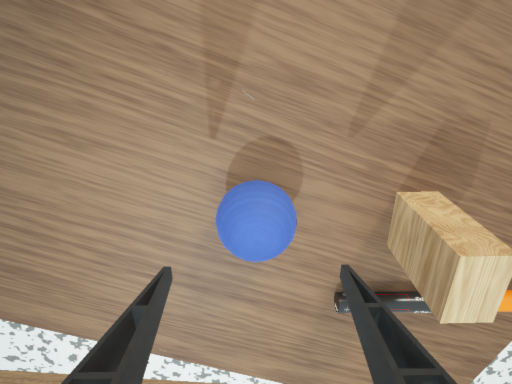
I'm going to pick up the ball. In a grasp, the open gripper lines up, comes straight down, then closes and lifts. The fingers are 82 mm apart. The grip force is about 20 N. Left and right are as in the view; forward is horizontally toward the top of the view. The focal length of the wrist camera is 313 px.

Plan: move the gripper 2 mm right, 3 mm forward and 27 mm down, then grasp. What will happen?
It slips out as the fingers close.
